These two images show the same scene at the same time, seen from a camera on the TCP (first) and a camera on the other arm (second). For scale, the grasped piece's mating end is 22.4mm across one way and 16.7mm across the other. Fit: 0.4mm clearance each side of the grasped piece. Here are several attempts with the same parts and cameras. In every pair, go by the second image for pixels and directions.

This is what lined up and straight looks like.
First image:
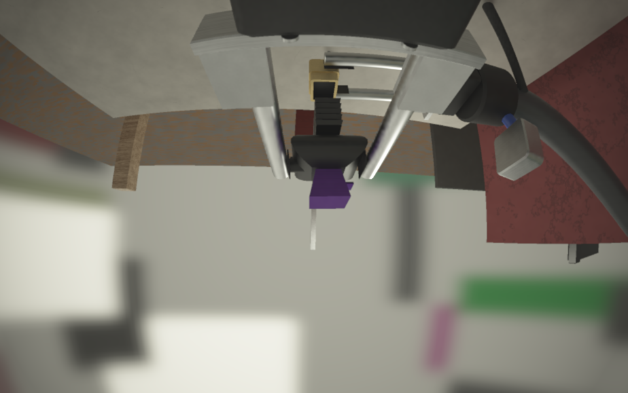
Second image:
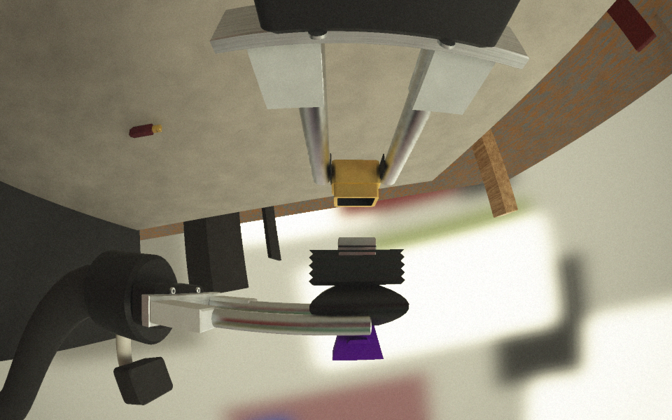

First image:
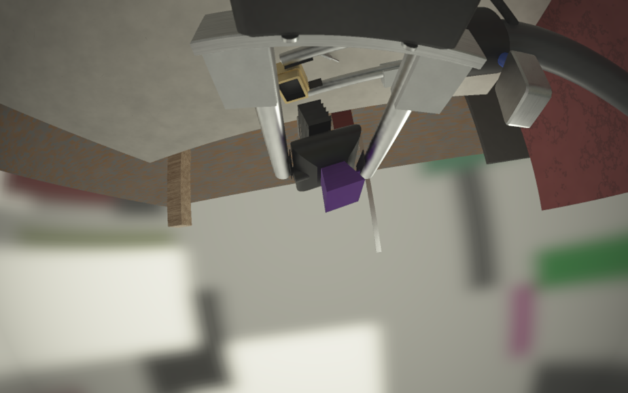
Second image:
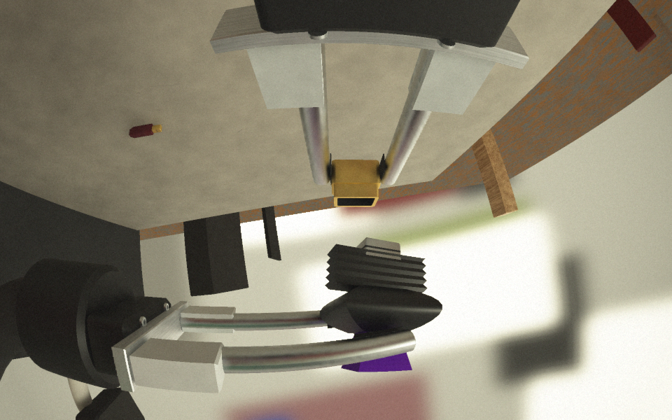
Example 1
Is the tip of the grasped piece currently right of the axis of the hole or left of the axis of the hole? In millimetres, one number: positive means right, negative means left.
12.9

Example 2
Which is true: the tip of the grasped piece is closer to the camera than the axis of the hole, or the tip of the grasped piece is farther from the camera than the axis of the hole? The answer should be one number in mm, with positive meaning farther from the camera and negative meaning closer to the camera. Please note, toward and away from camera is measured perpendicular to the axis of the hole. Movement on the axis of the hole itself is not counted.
-4.9

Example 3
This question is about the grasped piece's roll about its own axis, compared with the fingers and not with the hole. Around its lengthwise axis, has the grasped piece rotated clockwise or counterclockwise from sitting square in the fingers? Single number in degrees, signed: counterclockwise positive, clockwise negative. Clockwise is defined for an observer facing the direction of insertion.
2

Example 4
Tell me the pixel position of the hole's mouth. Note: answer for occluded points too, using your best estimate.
(355, 202)

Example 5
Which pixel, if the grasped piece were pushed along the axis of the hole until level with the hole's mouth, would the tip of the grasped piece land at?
(375, 199)

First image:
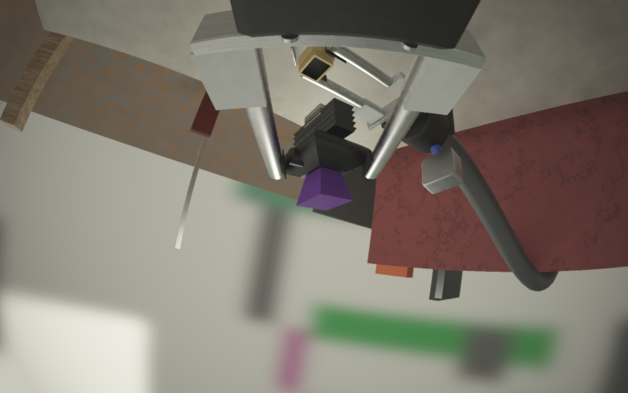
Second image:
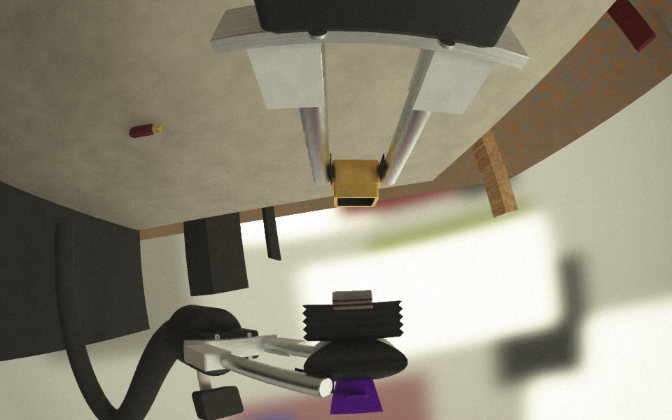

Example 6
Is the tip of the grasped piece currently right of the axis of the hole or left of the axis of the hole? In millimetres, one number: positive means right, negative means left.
-3.0

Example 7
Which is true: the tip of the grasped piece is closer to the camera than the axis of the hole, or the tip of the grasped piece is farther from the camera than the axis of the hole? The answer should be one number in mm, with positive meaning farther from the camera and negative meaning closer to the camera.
-4.5

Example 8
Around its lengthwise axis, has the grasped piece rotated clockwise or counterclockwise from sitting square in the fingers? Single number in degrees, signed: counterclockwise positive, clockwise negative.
-32

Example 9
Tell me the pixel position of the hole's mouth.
(355, 202)

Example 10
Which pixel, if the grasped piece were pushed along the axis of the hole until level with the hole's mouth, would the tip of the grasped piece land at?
(350, 200)

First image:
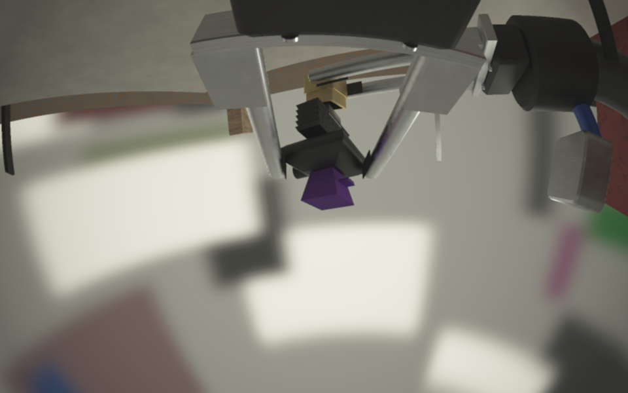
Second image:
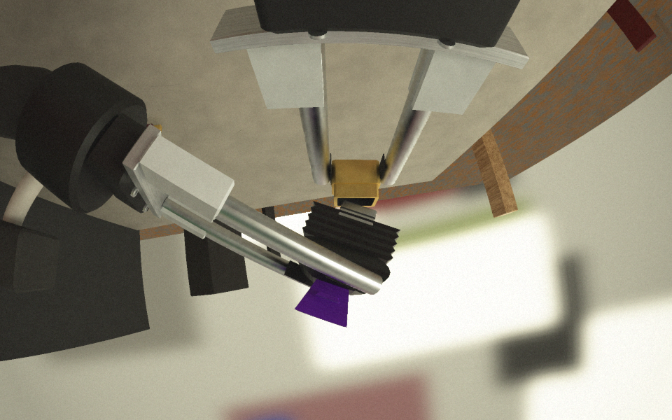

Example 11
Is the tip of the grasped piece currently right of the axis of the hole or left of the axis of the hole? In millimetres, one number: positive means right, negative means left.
2.0

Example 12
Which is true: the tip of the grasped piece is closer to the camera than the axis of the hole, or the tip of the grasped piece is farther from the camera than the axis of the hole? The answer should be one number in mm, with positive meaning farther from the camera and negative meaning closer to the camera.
3.1

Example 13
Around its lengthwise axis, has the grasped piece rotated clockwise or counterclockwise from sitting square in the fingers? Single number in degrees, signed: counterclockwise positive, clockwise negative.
31

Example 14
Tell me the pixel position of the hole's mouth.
(355, 202)

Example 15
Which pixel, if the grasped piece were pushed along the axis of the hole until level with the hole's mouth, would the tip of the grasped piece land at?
(358, 203)
